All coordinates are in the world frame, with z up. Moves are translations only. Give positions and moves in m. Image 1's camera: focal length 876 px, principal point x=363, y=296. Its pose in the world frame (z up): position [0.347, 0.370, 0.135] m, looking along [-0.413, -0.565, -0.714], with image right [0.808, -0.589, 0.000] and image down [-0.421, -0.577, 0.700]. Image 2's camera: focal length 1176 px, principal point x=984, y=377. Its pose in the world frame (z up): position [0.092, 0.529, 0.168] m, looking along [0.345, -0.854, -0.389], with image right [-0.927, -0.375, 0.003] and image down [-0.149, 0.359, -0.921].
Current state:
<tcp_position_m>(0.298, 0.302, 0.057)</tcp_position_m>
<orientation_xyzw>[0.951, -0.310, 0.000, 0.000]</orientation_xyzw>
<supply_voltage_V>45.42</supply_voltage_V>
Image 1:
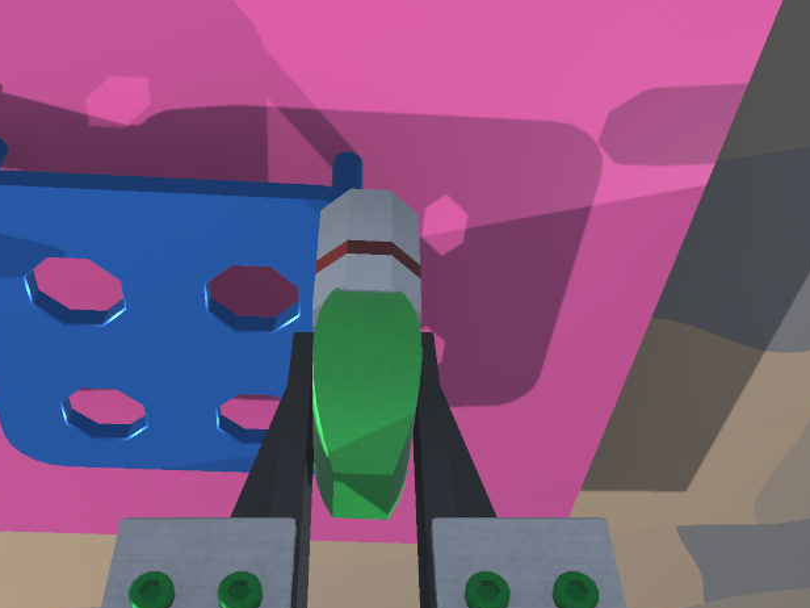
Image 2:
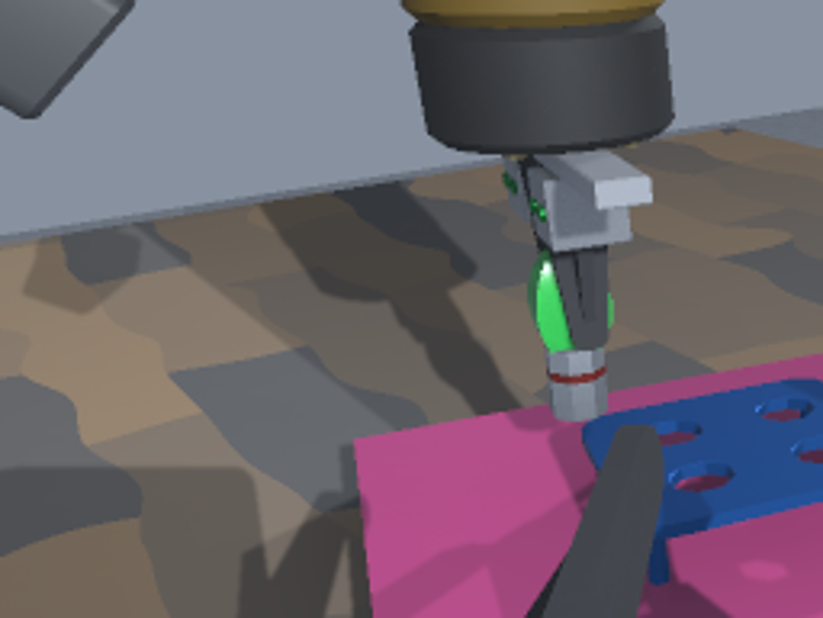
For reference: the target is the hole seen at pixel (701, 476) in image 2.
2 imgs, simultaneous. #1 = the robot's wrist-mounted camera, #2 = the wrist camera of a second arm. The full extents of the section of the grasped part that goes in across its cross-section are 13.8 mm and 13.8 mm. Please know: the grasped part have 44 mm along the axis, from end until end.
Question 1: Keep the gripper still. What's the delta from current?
(0.000, 0.000, 0.000)
